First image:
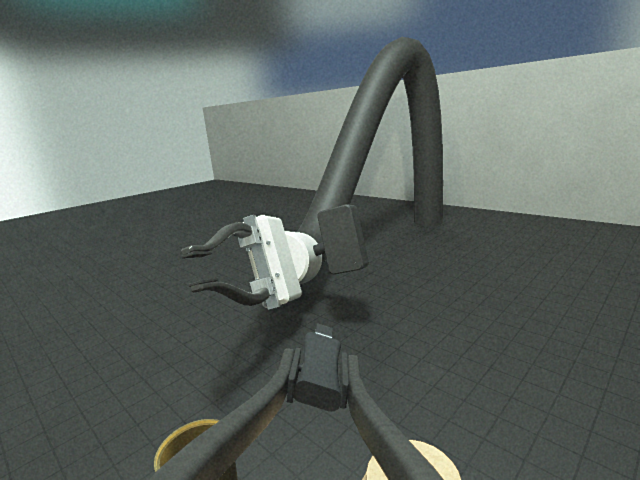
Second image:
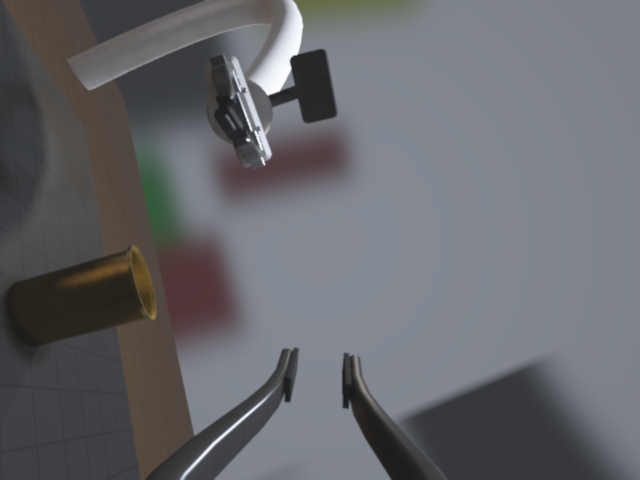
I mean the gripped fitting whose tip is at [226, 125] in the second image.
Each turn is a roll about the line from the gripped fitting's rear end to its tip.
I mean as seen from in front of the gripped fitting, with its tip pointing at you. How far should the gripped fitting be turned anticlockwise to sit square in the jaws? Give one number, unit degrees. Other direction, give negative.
-12
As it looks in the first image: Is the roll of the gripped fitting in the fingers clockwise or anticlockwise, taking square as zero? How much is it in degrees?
clockwise, 12°
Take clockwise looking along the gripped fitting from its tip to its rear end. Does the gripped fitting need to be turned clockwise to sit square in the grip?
yes
